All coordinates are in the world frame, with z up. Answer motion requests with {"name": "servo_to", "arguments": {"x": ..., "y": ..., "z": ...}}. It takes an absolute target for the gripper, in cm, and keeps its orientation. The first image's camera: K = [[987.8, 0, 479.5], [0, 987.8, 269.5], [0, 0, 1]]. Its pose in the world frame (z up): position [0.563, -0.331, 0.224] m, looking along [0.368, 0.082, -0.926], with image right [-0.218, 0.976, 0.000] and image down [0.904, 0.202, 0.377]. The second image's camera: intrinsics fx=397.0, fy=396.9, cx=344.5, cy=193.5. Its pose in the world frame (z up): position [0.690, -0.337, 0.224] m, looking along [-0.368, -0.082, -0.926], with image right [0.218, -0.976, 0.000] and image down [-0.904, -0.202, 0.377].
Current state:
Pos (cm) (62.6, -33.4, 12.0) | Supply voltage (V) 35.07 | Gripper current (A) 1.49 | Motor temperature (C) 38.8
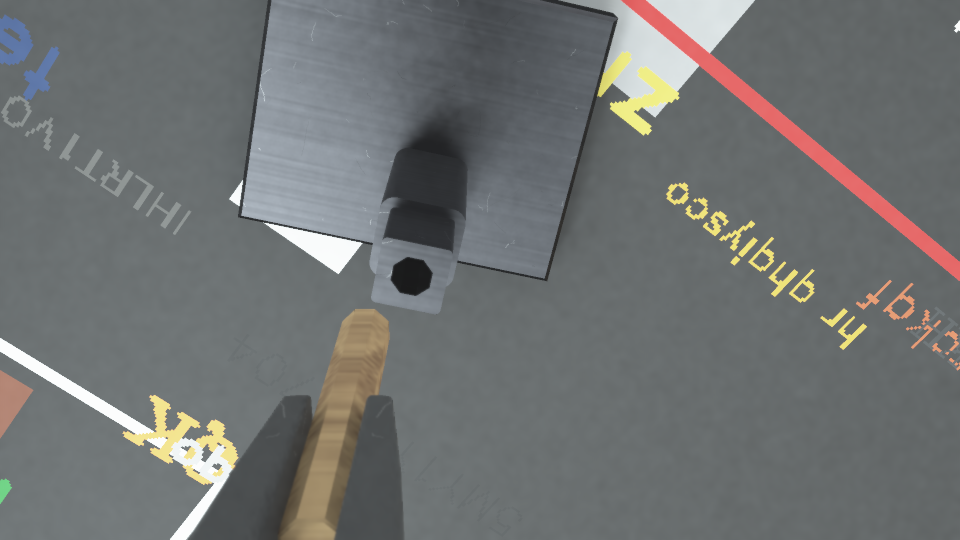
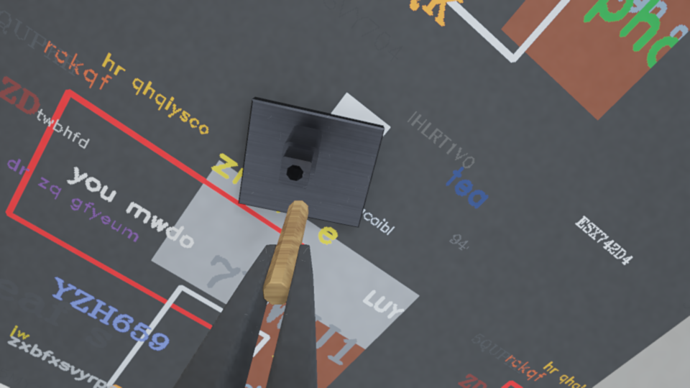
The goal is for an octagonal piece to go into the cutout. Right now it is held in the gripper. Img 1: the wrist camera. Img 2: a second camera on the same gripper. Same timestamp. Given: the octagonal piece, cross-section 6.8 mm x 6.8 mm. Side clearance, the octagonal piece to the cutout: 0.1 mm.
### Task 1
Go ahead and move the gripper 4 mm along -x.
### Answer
{"name": "servo_to", "arguments": {"x": 62.2, "y": -33.4, "z": 12.0}}
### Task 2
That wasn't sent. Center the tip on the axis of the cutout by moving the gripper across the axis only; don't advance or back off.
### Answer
{"name": "servo_to", "arguments": {"x": 62.9, "y": -32.9, "z": 12.0}}
